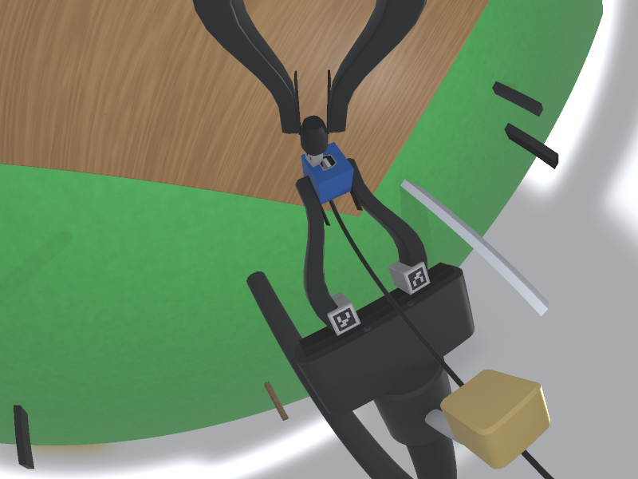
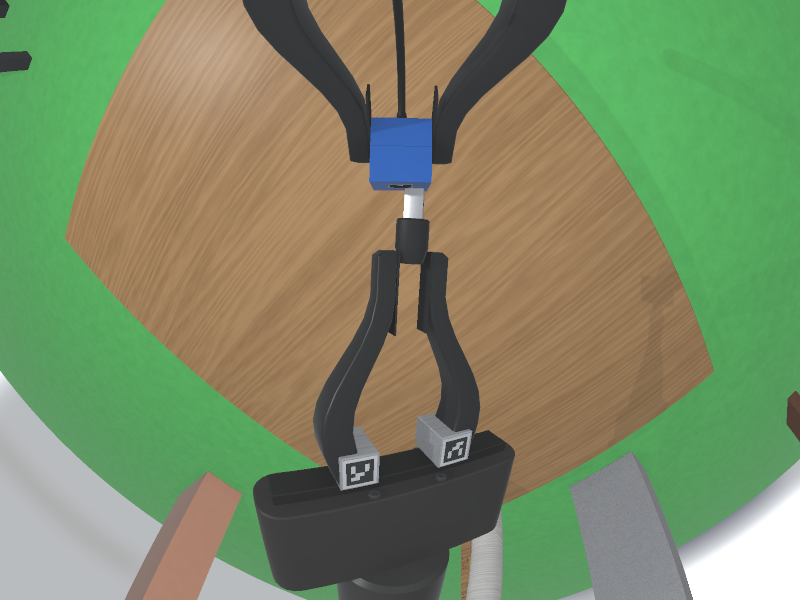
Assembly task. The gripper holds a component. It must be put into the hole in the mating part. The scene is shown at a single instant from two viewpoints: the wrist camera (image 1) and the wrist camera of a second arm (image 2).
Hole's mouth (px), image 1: (326, 161)
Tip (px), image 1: (314, 160)
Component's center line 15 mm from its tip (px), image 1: (314, 142)
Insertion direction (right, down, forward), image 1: [0.03, 0.38, 0.93]
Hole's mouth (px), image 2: (400, 186)
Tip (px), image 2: (414, 189)
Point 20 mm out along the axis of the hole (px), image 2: (399, 238)
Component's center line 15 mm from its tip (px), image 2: (412, 226)
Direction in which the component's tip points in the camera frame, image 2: [0.05, -0.98, -0.18]
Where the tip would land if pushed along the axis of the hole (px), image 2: (414, 188)
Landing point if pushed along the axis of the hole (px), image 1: (314, 160)
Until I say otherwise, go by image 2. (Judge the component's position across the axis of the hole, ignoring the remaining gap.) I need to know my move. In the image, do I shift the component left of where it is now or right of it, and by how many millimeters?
Left of it, 6 mm
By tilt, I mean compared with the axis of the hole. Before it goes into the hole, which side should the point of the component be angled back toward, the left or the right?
It should be angled back toward the left.
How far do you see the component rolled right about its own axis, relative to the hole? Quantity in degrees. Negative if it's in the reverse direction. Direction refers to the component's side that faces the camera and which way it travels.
-6
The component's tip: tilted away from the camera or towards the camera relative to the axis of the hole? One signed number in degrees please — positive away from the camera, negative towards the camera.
-1
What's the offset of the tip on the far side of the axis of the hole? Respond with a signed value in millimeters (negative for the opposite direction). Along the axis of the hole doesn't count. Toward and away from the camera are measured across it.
4
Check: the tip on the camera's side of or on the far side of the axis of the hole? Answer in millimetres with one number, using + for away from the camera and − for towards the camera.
4
